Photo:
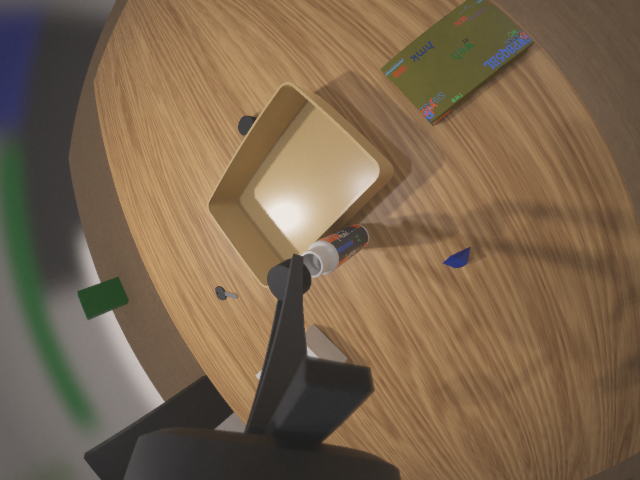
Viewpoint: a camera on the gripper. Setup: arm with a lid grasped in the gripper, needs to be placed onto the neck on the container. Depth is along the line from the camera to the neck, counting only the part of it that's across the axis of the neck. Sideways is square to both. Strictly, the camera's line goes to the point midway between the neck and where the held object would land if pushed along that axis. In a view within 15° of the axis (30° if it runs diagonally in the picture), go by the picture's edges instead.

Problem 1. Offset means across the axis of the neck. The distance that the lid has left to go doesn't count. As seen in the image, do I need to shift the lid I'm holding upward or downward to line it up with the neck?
upward
